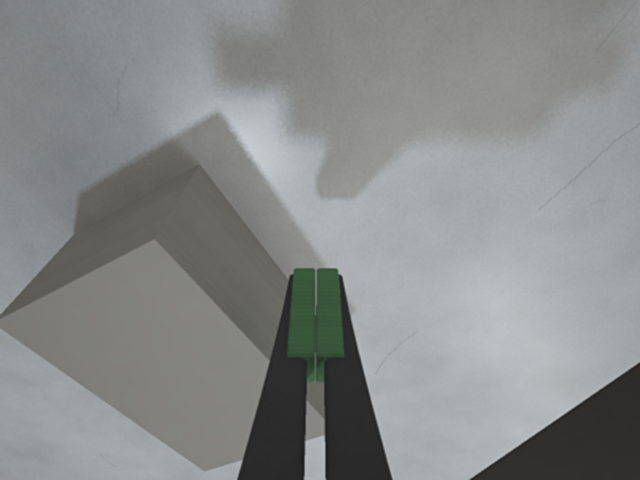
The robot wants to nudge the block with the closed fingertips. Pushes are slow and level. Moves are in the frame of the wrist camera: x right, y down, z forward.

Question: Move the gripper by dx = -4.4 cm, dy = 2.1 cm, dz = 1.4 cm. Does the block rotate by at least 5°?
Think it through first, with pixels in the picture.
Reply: The push goes from (316, 280) to (181, 341).
In the picture, it goes mostly left.
The center of mass is at (202, 331). Projected to the push's height, it's at (194, 357).
The push's line passes above the center of mass.
Pushing left, above the center of mass, turns it counterclockwise.
Answer: Yes

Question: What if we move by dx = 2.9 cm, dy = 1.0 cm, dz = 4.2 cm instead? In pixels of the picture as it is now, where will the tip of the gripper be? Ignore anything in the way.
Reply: (390, 295)

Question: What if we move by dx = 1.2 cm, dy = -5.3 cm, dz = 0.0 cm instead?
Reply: (356, 99)

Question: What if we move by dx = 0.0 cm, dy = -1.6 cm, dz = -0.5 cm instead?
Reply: (315, 226)

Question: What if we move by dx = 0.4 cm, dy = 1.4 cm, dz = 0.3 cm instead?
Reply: (328, 326)

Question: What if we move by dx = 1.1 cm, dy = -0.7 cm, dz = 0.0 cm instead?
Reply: (355, 256)
